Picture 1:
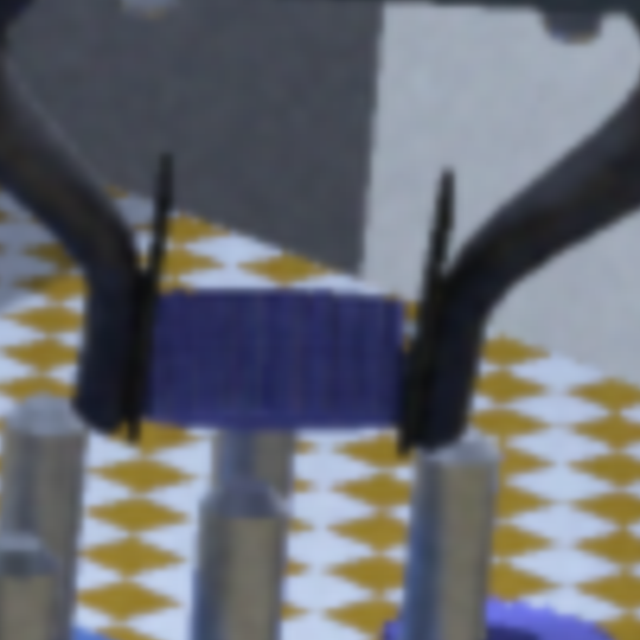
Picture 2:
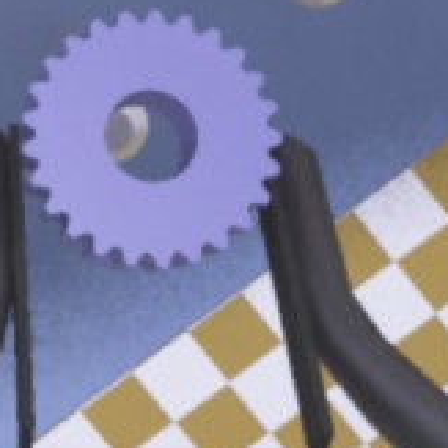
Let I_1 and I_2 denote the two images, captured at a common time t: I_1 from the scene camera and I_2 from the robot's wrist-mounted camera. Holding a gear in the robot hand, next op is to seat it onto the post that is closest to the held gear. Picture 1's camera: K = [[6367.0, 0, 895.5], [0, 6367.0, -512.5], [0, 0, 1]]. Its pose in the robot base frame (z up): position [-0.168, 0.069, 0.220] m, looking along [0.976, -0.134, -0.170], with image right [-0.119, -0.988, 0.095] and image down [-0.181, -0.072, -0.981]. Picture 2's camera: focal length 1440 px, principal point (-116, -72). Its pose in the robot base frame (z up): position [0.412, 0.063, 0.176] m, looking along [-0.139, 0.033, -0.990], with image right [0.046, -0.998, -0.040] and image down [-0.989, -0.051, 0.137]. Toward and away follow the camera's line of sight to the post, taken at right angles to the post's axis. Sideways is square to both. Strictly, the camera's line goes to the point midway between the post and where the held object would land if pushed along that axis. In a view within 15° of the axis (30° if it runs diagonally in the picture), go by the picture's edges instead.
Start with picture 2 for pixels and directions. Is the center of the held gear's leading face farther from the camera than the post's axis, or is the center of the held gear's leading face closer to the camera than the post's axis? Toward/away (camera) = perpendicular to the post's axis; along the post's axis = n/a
farther

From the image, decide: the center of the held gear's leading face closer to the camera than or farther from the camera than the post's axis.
farther

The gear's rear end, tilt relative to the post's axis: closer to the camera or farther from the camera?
closer

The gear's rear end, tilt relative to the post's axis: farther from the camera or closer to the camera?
closer

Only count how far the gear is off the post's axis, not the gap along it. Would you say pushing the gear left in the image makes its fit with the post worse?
No

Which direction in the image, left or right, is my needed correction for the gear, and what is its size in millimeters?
Left, 1.6 mm

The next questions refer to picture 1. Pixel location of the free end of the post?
(245, 485)

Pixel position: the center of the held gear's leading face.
(271, 421)

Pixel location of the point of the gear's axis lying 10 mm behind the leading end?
(275, 308)

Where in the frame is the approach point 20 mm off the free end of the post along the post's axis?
(263, 268)

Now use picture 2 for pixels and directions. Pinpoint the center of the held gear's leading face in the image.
(137, 150)

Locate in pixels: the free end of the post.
(111, 130)

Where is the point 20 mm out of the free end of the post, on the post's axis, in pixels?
(137, 193)

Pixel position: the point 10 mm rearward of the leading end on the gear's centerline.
(150, 136)

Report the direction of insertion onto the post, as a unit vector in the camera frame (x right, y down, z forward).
[0.04, -0.14, 0.99]

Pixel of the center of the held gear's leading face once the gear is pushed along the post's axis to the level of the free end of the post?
(129, 133)

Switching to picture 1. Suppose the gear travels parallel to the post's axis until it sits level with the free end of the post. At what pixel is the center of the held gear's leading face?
(266, 487)
